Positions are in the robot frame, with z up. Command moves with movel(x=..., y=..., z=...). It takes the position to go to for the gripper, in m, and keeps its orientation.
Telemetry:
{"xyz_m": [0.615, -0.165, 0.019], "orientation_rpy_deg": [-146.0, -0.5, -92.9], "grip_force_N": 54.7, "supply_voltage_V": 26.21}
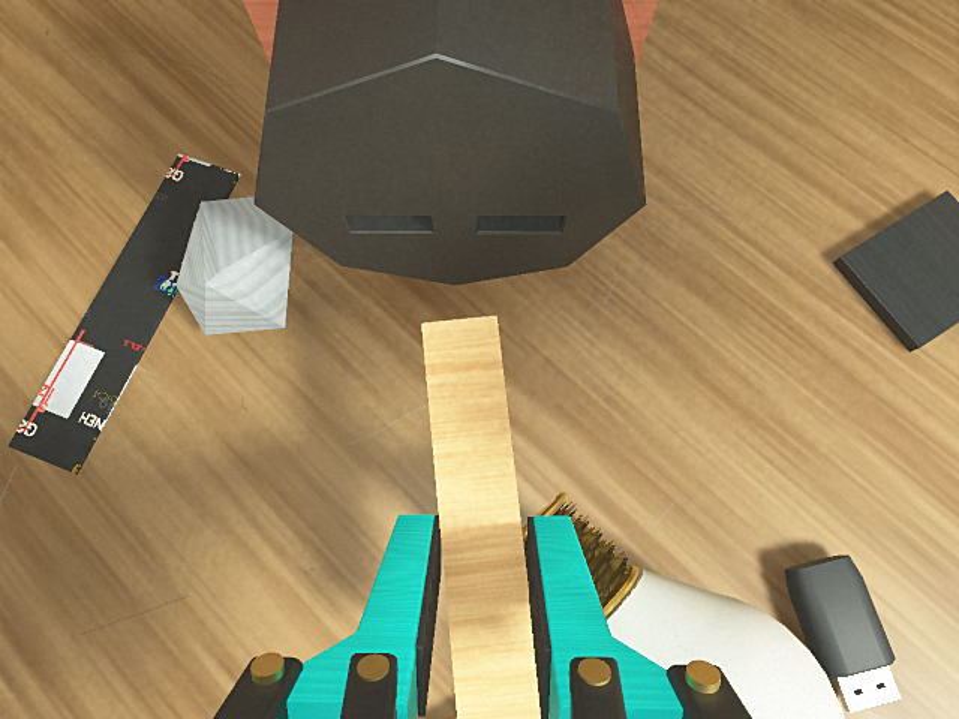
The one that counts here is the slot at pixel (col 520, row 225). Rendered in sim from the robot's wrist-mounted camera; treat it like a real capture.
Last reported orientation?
[-146.0, -0.5, -92.9]
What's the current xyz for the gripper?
[0.615, -0.165, 0.019]
